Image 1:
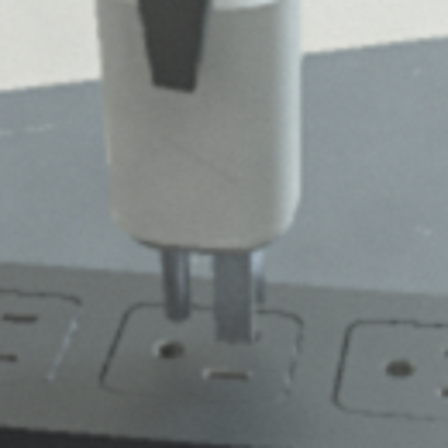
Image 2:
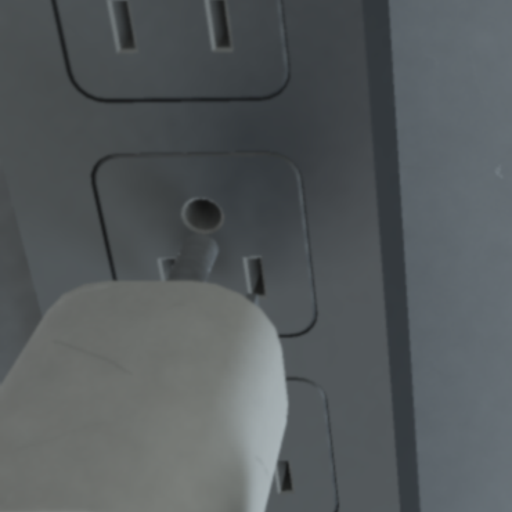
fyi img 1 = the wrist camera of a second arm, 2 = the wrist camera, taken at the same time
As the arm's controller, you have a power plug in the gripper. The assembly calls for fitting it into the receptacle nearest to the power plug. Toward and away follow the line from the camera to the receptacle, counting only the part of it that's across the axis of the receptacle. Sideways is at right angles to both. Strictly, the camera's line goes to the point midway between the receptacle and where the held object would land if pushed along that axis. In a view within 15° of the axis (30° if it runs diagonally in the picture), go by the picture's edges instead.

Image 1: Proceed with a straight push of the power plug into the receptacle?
Not yet. Shift the power plug 2 mm left and 1 mm towards the camera. Then slide it straight in.
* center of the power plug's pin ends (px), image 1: (211, 319)
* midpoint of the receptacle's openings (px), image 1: (203, 351)
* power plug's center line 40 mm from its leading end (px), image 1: (203, 87)
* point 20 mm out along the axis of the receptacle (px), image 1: (199, 245)
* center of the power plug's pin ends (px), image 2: (206, 280)
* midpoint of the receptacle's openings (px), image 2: (208, 250)
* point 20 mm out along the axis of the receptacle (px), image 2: (172, 332)
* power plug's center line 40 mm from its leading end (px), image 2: (121, 487)
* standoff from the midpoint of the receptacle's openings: 6 mm
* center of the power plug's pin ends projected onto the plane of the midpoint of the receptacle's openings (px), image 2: (216, 258)
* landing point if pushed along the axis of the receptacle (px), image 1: (212, 349)
